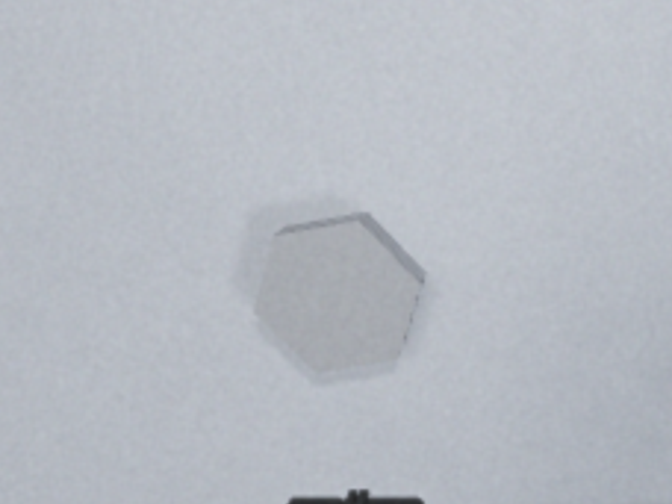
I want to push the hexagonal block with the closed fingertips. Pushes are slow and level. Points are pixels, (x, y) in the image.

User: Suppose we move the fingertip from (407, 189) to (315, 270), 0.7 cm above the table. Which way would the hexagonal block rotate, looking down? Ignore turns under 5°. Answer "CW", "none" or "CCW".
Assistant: CCW
